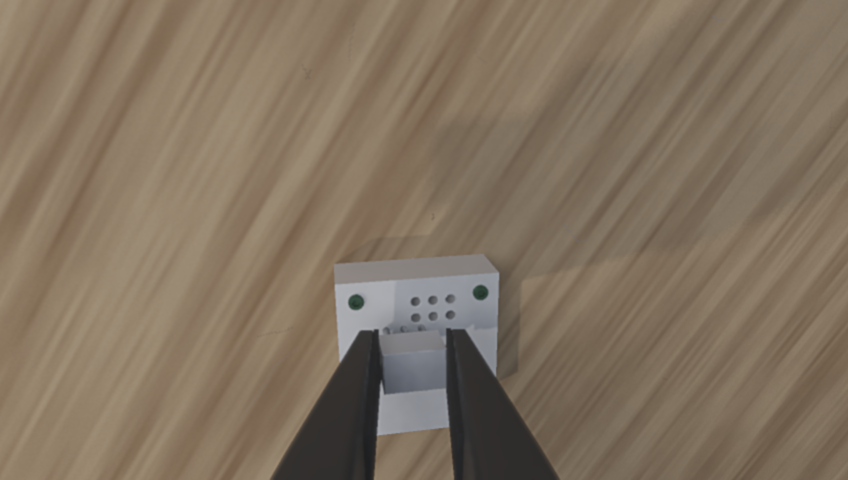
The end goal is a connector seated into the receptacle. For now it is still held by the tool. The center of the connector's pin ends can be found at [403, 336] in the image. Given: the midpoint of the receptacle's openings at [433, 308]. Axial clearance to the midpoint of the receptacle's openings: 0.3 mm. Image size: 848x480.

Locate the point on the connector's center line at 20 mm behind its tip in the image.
[414, 369]
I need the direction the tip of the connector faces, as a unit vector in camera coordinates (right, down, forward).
[-0.17, -0.25, 0.95]
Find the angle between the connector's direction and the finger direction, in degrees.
12.7°
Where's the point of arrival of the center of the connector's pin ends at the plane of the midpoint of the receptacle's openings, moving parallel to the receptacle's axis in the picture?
[403, 336]
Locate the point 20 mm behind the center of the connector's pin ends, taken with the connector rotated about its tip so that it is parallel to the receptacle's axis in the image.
[414, 372]
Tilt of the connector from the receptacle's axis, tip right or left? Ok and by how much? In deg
left, 0.9°
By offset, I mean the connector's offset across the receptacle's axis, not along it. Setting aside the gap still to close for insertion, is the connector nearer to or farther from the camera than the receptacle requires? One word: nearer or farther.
farther
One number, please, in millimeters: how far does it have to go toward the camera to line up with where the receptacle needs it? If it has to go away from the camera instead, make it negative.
+5 mm
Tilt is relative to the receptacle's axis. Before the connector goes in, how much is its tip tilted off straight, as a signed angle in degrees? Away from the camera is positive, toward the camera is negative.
+2.3°
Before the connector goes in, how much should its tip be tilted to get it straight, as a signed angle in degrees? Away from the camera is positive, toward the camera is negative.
-2.3°
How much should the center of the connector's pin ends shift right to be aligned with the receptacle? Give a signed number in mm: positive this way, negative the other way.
11
